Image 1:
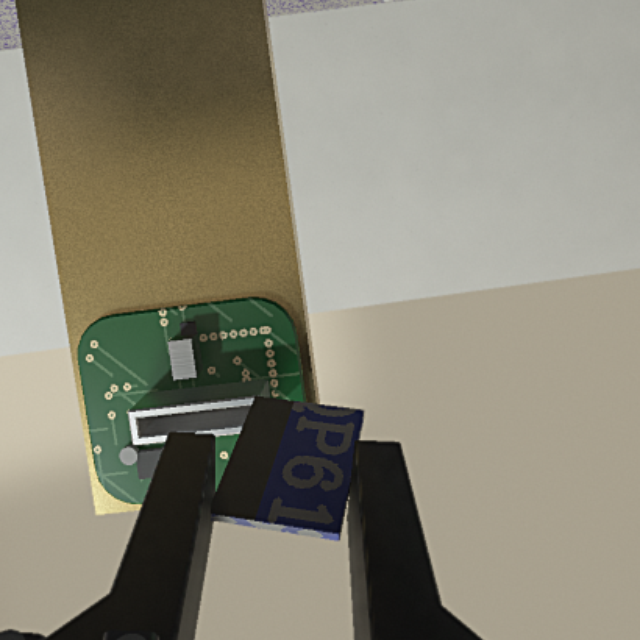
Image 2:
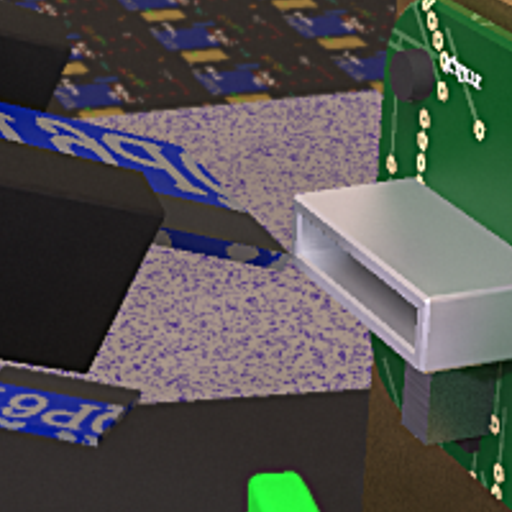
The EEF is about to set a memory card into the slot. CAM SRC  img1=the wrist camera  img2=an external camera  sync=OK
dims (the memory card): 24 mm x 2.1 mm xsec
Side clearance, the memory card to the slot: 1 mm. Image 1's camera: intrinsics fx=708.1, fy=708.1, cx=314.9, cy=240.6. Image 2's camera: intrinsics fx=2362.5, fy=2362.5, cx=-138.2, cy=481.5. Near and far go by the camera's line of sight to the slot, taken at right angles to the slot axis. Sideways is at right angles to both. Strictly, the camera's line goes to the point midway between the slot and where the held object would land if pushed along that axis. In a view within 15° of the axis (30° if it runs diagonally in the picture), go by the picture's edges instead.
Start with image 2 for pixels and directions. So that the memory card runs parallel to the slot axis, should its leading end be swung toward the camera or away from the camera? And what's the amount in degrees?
20° toward

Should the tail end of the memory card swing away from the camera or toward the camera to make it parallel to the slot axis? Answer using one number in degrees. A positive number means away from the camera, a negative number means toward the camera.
20

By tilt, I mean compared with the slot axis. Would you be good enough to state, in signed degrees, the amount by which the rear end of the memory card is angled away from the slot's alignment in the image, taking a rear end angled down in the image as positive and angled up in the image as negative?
-15°

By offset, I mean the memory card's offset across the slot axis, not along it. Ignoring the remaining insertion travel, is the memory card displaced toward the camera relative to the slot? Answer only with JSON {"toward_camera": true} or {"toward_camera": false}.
{"toward_camera": false}

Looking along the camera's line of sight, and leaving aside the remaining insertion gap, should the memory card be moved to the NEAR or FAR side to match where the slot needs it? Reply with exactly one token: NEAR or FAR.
NEAR

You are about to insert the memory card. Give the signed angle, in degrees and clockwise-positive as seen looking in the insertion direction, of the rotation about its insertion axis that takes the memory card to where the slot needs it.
-10°

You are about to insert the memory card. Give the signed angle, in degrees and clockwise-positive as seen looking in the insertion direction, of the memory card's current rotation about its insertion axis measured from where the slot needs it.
+10°
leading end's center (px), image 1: x=309, y=405
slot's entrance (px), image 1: x=195, y=421
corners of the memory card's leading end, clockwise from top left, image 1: x=255, y=395, x=364, y=409, x=364, y=416, x=255, y=402
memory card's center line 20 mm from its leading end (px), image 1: x=288, y=475
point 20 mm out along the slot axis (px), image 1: x=172, y=455
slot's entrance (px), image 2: x=353, y=280
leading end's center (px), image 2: x=231, y=206
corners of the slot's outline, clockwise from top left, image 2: x=299, y=216, x=415, y=310, x=412, y=350, x=297, y=253
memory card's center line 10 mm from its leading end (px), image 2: x=162, y=191
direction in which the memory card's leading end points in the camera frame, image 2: [0.83, 0.10, 0.55]
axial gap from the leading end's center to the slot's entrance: 2.0 mm
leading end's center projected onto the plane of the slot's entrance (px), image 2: x=248, y=204
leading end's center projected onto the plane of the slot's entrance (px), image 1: x=309, y=402
